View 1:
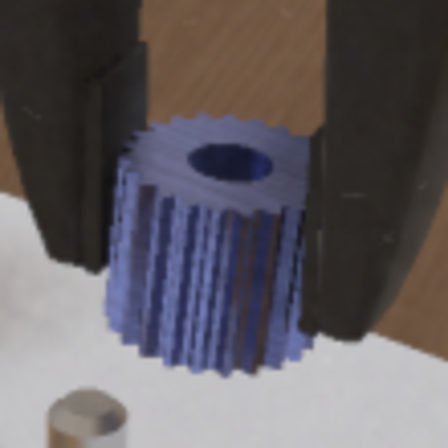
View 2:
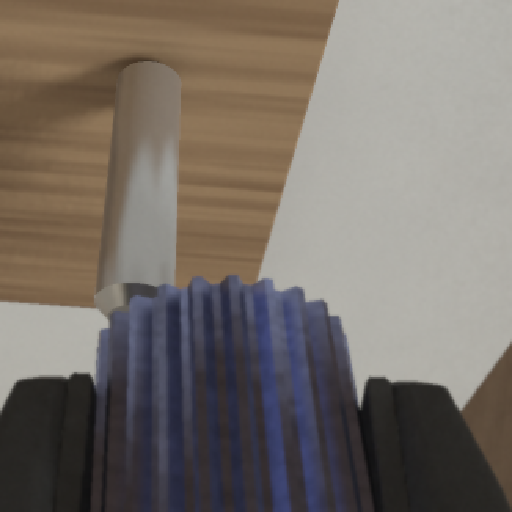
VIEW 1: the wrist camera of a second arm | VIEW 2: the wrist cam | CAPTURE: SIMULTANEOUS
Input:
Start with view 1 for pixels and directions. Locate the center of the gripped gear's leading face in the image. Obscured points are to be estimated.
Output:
(210, 320)
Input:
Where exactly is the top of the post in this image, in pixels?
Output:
(87, 402)
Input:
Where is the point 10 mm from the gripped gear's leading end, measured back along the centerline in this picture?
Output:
(220, 242)
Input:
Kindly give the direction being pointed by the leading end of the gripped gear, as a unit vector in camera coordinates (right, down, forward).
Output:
[-0.03, 0.86, 0.51]
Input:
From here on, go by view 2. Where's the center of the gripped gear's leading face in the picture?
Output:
(221, 347)
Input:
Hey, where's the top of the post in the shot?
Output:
(133, 317)
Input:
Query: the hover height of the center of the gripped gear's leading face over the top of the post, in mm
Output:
8.1
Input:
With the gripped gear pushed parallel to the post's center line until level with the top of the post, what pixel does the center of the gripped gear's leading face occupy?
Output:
(220, 269)
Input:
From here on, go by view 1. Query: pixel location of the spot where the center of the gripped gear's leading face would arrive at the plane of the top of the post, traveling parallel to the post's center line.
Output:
(207, 380)
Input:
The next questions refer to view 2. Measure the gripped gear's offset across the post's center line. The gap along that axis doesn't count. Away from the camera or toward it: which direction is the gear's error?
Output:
Toward the camera.
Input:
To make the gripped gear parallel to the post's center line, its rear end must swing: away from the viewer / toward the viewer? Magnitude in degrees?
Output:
4 degrees away
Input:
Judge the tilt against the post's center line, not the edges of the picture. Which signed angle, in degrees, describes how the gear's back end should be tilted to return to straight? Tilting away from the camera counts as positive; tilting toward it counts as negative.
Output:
+4°
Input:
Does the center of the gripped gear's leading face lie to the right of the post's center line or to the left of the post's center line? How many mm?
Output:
9.3 mm right
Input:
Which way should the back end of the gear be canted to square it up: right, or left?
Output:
It should be canted left.
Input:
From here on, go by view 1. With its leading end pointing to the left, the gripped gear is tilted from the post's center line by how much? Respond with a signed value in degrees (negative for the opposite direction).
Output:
4
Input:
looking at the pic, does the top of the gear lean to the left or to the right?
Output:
right
